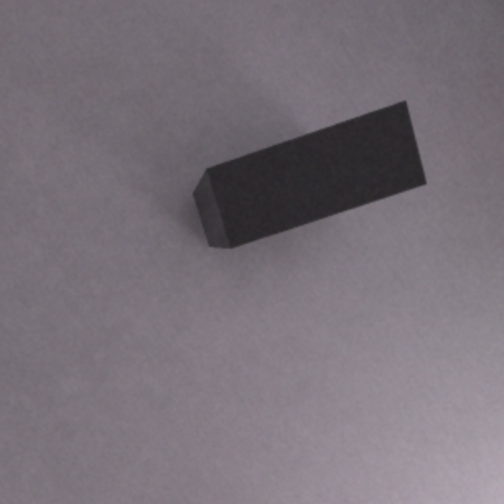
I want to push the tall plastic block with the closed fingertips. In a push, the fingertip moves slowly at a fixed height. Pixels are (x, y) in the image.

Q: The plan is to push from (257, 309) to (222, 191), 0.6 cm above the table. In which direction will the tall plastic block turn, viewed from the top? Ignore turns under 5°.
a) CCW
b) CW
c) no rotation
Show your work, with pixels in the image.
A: In the image, it goes mostly up.
The center of mass is at (285, 189). Projected to the push's height, it's at (267, 197).
The push's line passes left of the center of mass.
Pushing up, left of the center of mass, turns it clockwise.
Answer: b
